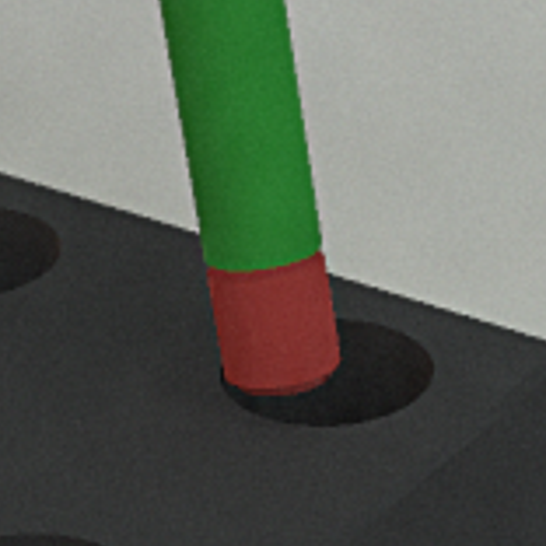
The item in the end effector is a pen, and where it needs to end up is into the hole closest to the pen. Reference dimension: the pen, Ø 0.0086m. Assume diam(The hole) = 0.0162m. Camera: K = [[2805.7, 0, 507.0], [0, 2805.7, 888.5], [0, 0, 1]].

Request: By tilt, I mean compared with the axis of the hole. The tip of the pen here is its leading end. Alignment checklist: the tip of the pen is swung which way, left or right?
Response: right
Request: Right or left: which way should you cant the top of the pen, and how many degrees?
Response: Right, 6 degrees
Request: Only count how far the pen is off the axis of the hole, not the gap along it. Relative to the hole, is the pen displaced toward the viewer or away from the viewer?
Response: Toward the viewer
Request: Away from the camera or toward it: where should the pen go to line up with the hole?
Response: Away from it
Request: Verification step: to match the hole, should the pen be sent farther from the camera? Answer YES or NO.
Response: YES
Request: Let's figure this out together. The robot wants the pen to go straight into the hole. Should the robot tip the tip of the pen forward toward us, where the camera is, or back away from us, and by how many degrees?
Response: Back away from us, 10 degrees.
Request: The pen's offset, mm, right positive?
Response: -3.2 mm
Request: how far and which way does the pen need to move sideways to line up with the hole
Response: 3.2 mm right
